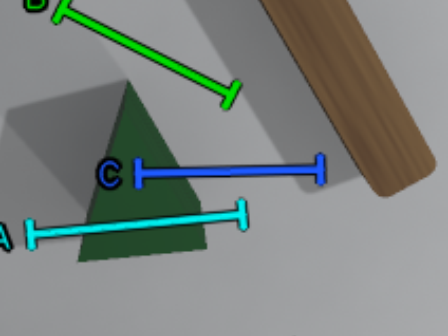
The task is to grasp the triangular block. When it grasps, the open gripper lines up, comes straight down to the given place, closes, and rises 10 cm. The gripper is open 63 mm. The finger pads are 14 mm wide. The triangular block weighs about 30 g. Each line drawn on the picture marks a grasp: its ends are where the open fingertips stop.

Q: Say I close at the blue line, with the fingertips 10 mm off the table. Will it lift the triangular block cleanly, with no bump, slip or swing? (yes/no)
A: no
